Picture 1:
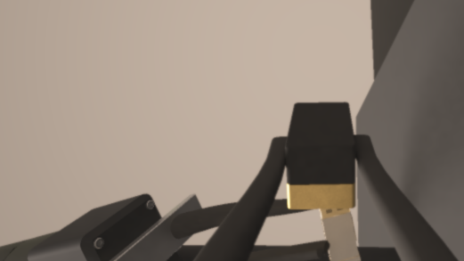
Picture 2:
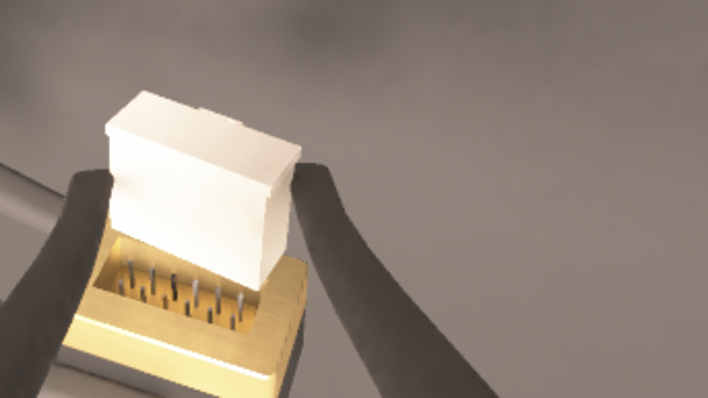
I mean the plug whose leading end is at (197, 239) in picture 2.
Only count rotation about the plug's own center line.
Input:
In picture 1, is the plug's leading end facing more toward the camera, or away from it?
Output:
Toward

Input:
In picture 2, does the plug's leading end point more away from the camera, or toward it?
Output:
Away

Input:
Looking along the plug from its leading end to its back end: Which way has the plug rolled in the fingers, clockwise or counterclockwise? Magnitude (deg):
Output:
30° counterclockwise

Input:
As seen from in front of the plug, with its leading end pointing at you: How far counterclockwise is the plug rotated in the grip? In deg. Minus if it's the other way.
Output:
30

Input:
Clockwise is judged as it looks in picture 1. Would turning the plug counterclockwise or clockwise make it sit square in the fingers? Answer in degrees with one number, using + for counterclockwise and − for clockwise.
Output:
-30

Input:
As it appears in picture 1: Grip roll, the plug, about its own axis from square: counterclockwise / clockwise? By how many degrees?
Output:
30° counterclockwise
